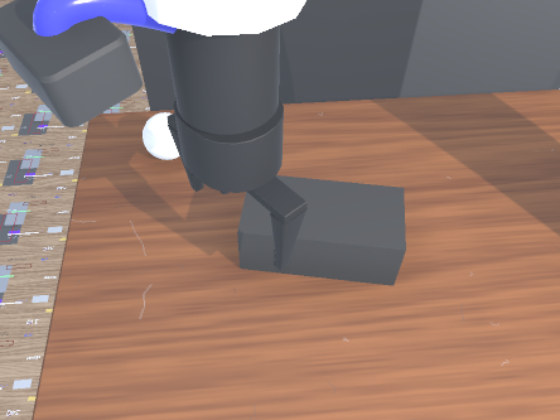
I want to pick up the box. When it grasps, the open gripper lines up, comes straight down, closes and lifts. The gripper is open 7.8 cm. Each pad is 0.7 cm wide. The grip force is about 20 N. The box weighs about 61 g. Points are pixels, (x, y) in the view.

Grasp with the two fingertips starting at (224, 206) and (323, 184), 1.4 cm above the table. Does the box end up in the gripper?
No
